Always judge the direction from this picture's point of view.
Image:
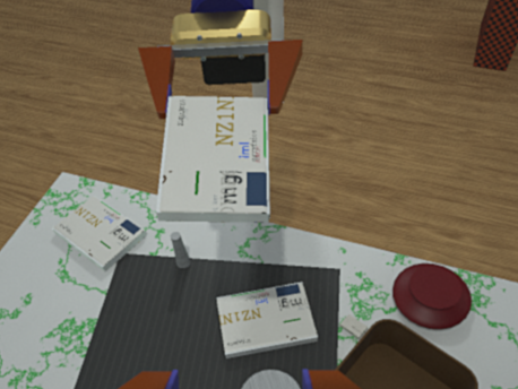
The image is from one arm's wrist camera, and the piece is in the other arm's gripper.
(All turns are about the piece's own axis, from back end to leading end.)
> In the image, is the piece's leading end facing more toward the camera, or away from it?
Toward
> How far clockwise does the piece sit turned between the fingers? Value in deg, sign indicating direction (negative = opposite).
5
